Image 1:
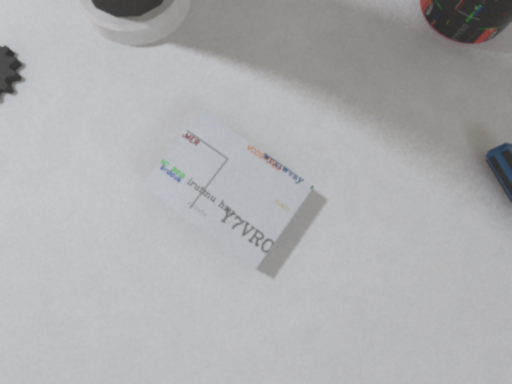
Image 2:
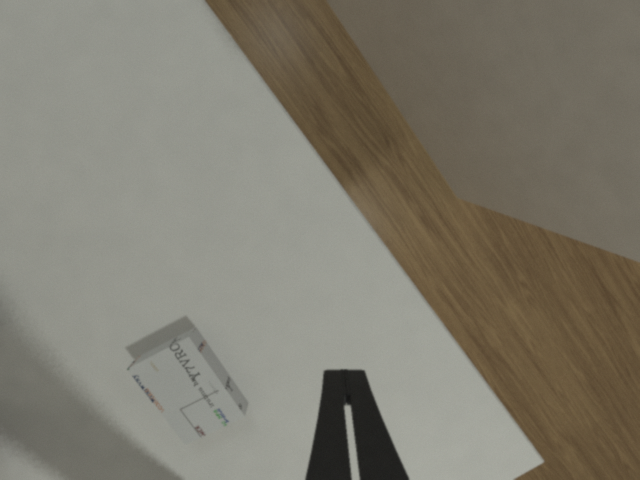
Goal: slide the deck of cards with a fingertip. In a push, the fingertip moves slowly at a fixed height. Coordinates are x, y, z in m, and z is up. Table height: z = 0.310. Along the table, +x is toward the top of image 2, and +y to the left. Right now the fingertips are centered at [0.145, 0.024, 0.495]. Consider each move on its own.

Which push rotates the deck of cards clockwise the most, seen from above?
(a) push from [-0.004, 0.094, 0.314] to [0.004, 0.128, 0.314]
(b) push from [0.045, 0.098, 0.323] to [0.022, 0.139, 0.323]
(a)

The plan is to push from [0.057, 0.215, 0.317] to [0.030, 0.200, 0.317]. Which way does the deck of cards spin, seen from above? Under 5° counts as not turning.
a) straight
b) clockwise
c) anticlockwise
c

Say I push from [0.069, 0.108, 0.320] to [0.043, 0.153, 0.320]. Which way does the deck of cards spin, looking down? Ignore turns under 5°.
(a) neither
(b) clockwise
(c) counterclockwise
c

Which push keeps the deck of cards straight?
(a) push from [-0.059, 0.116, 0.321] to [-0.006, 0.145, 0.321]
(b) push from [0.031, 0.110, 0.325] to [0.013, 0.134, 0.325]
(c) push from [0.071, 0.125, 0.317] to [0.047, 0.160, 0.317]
(a)

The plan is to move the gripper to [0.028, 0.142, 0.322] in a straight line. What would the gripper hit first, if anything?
The deck of cards
